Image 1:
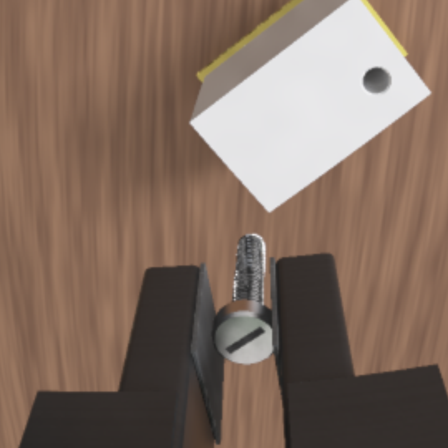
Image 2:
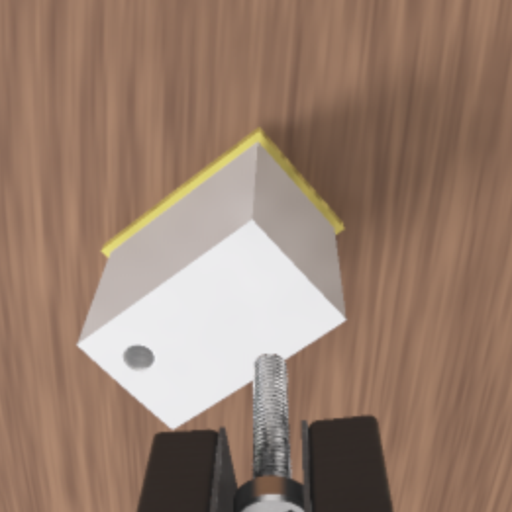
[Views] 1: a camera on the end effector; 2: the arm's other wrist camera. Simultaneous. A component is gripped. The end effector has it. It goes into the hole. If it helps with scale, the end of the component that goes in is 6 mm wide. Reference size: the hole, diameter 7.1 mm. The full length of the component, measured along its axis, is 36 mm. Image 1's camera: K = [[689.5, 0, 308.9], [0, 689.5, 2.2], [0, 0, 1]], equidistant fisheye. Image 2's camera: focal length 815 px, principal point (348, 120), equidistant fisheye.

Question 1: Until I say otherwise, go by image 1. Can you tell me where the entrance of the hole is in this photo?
(376, 81)
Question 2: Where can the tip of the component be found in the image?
(251, 245)
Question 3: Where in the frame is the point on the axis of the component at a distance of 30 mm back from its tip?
(246, 320)
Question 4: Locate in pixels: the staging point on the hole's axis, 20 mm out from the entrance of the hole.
(389, 104)
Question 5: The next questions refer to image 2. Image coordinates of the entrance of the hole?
(139, 358)
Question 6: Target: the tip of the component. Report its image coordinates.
(269, 365)
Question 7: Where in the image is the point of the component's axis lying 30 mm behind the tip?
(272, 490)
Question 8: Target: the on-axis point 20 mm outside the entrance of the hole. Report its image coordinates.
(127, 413)
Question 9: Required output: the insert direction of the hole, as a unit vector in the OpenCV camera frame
[-0.08, -0.34, 0.94]
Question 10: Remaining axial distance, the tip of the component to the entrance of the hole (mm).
36.8 mm
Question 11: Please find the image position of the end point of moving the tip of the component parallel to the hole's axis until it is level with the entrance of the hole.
(271, 262)
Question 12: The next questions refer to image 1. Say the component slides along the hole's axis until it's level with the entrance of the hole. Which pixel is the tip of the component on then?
(254, 177)
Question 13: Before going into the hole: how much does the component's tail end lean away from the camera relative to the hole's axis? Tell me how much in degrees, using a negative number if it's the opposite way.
-2
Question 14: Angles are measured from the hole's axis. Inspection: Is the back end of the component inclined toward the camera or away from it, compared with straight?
The back end is inclined 2° toward the camera.
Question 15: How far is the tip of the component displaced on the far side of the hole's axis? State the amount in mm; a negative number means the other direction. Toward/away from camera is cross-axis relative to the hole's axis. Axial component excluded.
20.0
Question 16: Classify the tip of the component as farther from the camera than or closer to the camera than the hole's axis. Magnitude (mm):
farther, 20.0 mm
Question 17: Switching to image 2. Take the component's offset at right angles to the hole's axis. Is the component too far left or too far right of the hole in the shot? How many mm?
Right, 26.2 mm
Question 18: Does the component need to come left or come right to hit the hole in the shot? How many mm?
Left, 26.2 mm
